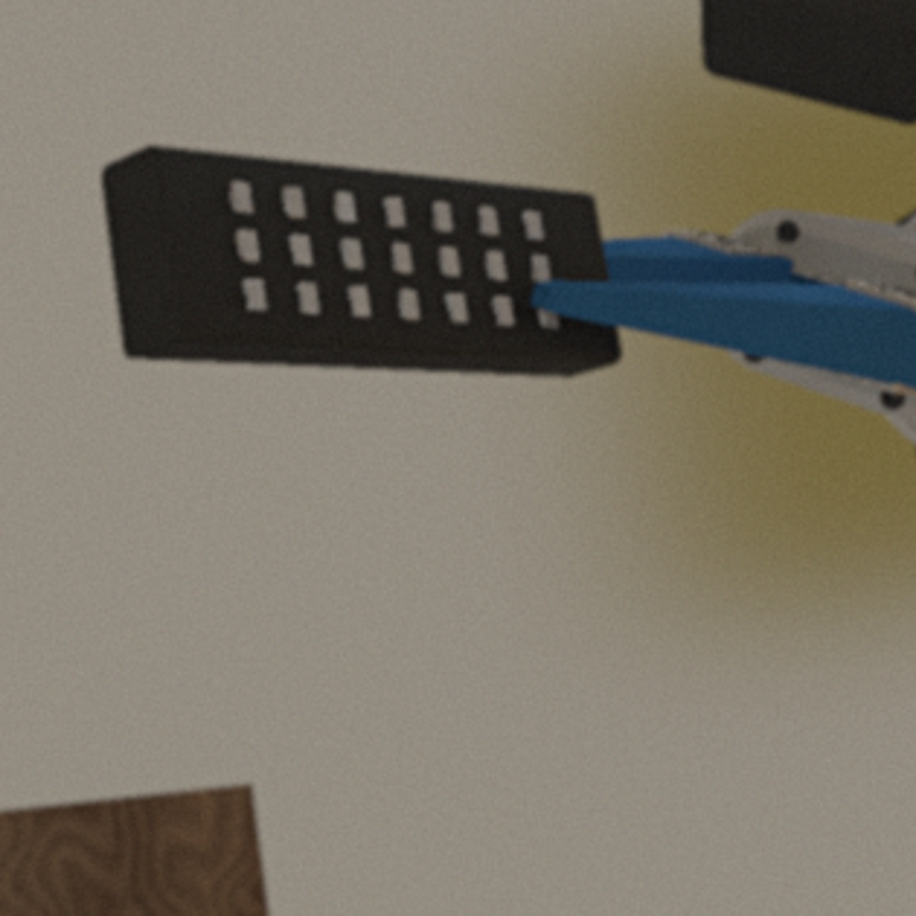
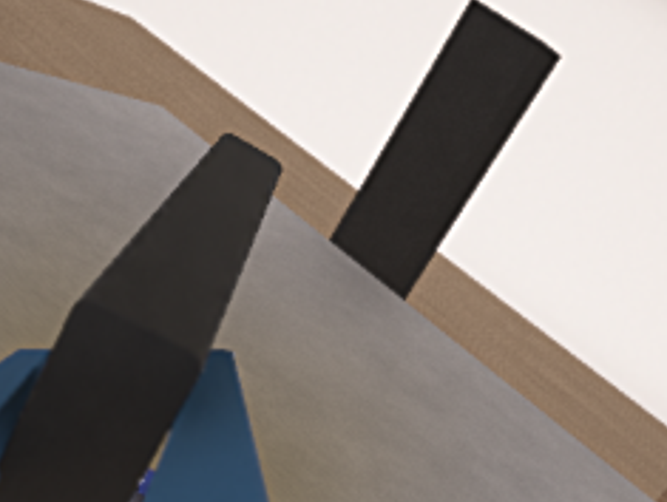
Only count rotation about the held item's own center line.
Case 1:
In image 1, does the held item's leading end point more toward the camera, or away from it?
toward

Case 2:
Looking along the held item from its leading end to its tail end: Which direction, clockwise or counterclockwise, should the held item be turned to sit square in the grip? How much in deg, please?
29.5 degrees clockwise

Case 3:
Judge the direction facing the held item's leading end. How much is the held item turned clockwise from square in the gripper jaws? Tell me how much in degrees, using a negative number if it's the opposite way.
-29.5

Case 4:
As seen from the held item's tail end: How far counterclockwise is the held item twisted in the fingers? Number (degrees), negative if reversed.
-29.5
